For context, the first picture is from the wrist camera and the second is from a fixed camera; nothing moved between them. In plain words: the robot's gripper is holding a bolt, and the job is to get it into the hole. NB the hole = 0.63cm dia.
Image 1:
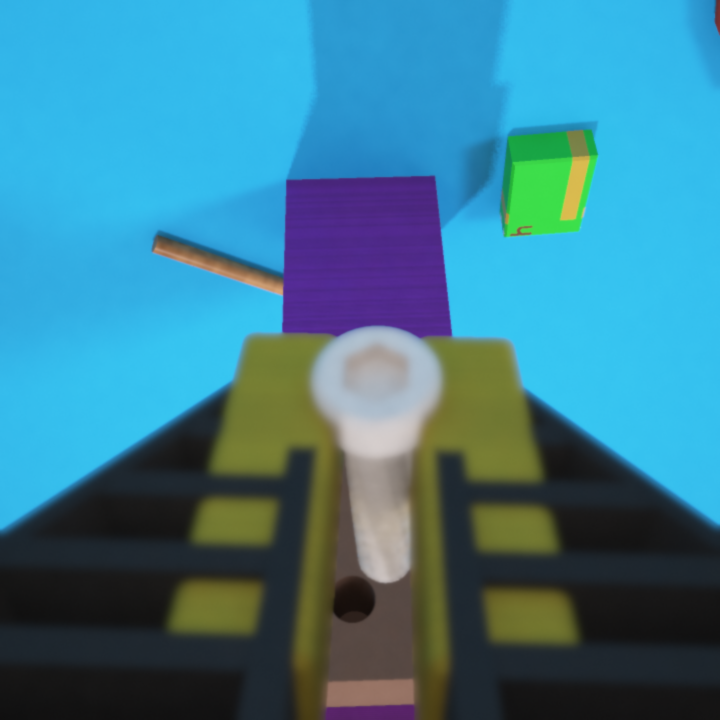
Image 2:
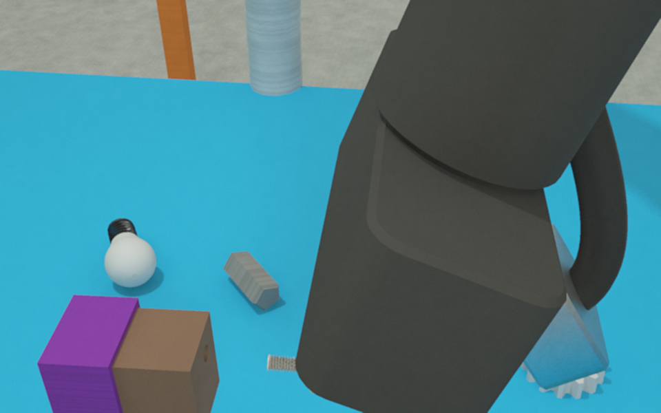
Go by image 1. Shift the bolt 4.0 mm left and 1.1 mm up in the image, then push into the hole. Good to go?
No. Swing the bolt's back end 2 degrees right and 5 degrees down in the image, pivoting on its tip. Then make that move, and push it straight in.
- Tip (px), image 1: x=385, y=556
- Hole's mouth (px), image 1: x=352, y=599
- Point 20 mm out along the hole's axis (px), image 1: x=349, y=556
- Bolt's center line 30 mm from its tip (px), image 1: x=378, y=410
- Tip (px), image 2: x=268, y=362
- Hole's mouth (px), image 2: x=206, y=353
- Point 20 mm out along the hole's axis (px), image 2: x=260, y=356
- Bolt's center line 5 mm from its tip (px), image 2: x=281, y=363
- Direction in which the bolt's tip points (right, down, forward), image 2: [-1.00, -0.09, 0.01]
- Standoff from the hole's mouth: 23.6 mm
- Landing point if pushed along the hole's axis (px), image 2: x=203, y=358
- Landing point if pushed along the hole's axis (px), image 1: x=382, y=607
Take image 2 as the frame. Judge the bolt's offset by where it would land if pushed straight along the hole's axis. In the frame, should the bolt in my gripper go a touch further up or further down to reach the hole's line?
up
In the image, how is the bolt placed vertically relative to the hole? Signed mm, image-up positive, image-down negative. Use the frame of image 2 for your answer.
-2.0 mm
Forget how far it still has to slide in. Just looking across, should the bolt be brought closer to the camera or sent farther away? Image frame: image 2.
farther away
